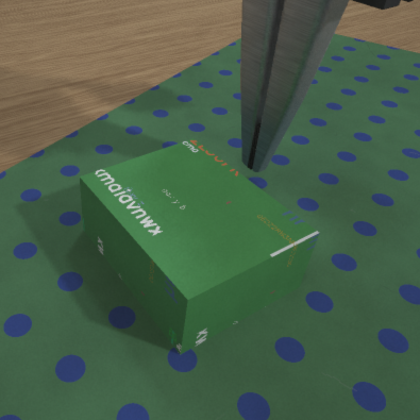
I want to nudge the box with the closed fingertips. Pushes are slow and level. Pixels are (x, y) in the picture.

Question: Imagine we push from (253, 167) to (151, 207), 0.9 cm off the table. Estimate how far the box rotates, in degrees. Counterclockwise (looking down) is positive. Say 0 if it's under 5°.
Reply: 28
